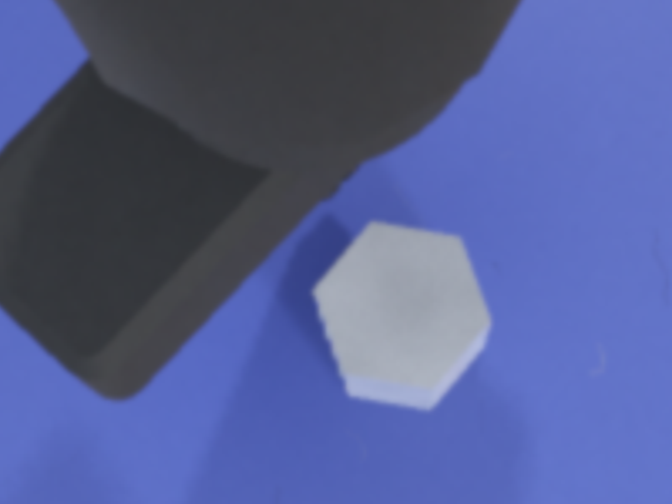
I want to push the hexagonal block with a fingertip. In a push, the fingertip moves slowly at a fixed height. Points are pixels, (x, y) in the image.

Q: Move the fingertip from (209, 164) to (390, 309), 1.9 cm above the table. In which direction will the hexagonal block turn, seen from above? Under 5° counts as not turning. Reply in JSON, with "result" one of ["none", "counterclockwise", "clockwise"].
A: {"result": "none"}
